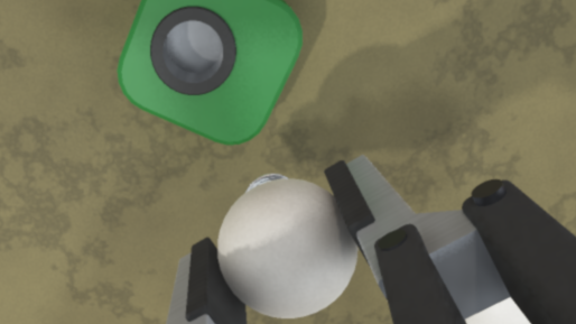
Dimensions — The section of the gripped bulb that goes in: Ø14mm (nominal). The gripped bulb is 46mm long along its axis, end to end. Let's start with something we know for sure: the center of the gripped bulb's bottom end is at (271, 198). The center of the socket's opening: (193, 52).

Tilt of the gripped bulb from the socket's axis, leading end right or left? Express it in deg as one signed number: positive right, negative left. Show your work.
Leading end at (271, 198)
30 mm back along its center line: (286, 246)
If it were straight, that would be at (281, 248)
The difference has a component of 4.2 px right
At about 4.67 px/mm, that's 4.2 / 4.67 = 0.9 mm
Its back end leans asin(0.9 / 30) = 2° that way, so its leading end points left
Answer: -2

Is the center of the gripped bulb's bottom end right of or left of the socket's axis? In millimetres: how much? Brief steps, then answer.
Leading end at (271, 198), socket at (193, 52)
Gap along the axis ≈ 16.3 mm
Pushed straight in, it lands at (267, 177)
Its miss has a component of 75.2 px right
Scale that way ≈ 3.79 px/mm
Offset = 75.2 / 3.79 = 19.8 mm
Answer: 19.8 mm right

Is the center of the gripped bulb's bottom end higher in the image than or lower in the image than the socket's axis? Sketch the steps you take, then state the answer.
Leading end at (271, 198), socket at (193, 52)
Gap along the axis ≈ 16.3 mm
Pushed straight in, it lands at (267, 177)
Its miss has a component of 124.6 px down in the image
Scale that way ≈ 3.75 px/mm
Offset = 124.6 / 3.75 = 33.2 mm
Answer: Lower

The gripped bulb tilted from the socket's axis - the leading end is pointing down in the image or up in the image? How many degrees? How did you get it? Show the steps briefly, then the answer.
Leading end at (271, 198)
30 mm back along its center line: (286, 246)
If it were straight, that would be at (281, 248)
The difference has a component of 2.4 px up in the image
At about 4.25 px/mm, that's 2.4 / 4.25 = 0.6 mm
Its back end leans asin(0.6 / 30) = 1° that way, so its leading end points down in the image
Answer: 1° down

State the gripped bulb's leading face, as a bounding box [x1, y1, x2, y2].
[245, 173, 297, 223]

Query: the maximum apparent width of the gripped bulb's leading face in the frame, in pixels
53

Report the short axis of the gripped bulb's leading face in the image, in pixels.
49

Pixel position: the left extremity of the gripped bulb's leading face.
(245, 198)

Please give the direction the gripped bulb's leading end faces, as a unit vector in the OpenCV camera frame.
[-0.03, -0.42, 0.91]

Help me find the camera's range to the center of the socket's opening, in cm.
18.2 cm

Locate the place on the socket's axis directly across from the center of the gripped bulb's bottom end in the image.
(191, 64)
